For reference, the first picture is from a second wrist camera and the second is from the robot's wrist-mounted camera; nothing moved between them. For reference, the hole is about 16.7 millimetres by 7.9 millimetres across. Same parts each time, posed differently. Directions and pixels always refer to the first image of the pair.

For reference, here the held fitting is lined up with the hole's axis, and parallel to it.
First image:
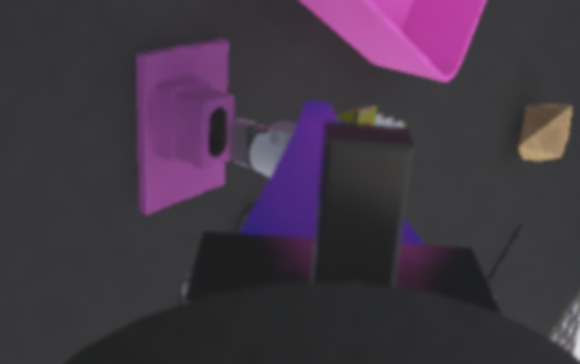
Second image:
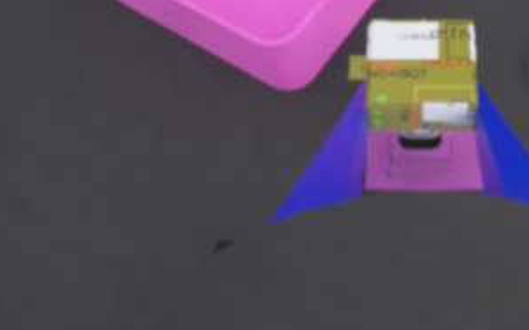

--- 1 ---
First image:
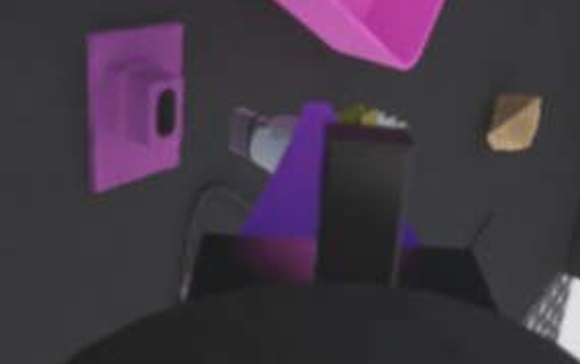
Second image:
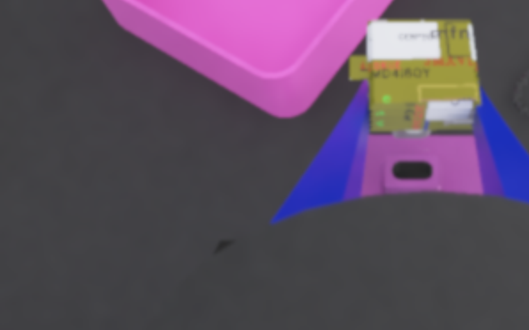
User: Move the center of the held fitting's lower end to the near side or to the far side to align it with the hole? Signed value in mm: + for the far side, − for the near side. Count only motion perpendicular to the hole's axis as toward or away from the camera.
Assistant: -4.2

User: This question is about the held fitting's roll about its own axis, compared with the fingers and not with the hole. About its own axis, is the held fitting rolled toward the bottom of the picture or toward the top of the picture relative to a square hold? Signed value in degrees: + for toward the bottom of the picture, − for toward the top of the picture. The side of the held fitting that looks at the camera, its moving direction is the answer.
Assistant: 4
